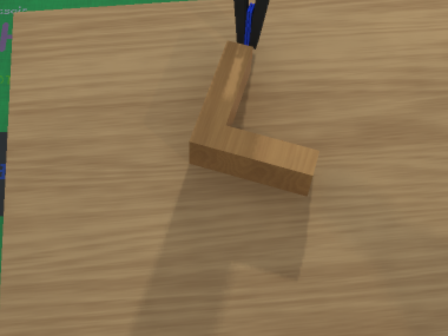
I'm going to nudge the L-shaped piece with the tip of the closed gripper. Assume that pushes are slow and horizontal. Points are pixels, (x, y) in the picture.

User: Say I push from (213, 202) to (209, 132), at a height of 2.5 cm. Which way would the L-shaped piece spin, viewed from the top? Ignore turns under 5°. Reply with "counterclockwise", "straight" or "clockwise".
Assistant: clockwise
